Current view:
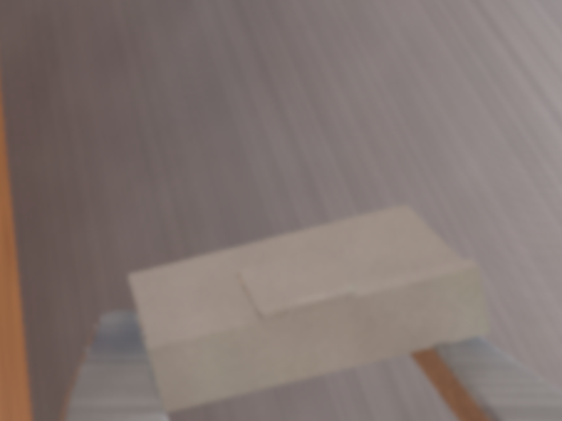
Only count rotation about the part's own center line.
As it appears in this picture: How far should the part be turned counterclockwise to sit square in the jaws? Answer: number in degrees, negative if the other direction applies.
-16
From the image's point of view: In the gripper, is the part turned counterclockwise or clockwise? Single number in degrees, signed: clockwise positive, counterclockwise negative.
-16
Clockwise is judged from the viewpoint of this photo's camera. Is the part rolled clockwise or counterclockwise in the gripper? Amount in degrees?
16 degrees counterclockwise
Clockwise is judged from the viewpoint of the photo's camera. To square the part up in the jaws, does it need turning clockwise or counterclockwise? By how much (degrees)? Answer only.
16 degrees clockwise
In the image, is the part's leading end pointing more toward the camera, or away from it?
away
